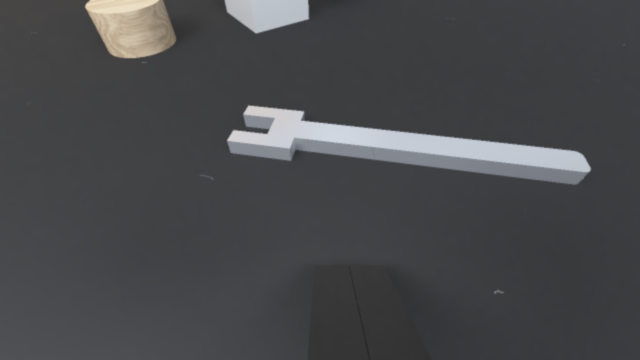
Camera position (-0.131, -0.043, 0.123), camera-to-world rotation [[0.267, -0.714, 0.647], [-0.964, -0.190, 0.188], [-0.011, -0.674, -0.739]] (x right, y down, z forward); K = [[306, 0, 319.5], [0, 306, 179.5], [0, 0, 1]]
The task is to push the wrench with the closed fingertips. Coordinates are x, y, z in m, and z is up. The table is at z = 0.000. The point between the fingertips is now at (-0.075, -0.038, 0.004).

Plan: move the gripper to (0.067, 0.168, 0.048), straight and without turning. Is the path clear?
Yes
